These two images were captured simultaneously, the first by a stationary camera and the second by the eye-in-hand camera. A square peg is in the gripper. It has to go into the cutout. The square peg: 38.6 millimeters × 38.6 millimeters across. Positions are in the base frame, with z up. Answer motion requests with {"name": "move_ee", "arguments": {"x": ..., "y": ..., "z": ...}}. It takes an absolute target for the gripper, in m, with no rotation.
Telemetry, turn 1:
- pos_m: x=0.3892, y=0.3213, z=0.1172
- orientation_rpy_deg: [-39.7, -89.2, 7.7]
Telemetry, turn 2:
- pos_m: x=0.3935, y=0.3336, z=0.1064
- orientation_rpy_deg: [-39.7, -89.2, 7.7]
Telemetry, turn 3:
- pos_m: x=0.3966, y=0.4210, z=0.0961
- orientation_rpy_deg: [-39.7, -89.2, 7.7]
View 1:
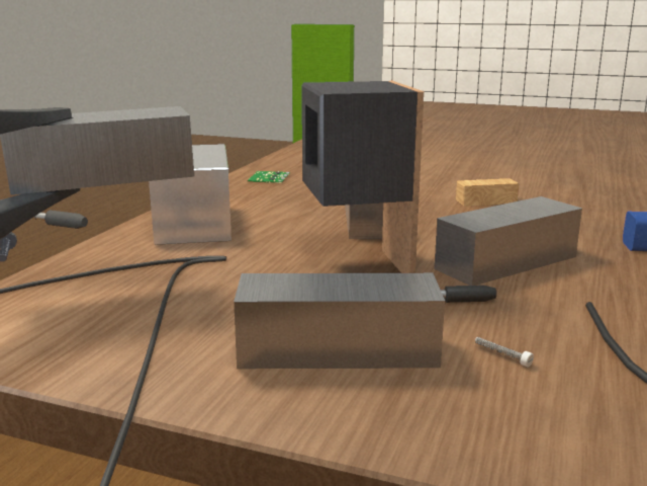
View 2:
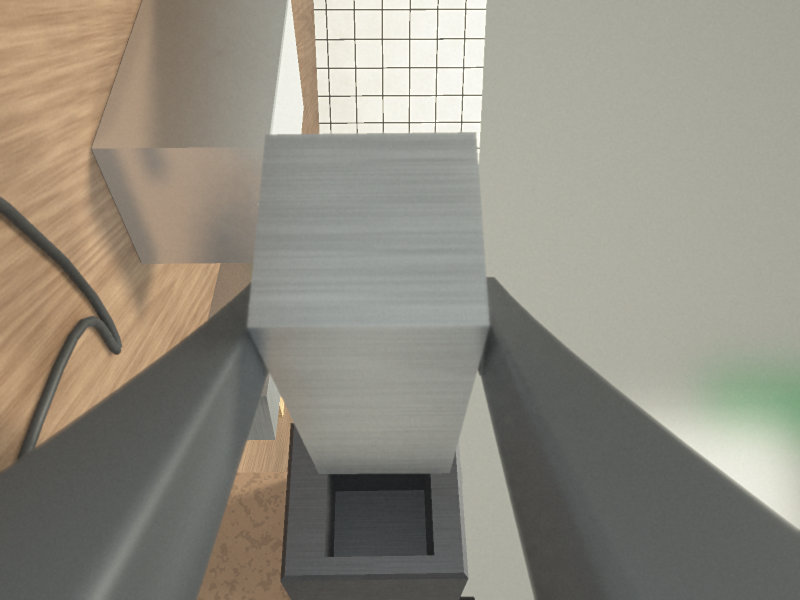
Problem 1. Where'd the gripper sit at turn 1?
x=0.3892, y=0.3213, z=0.1172
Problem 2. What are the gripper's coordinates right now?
x=0.3966, y=0.4210, z=0.0961
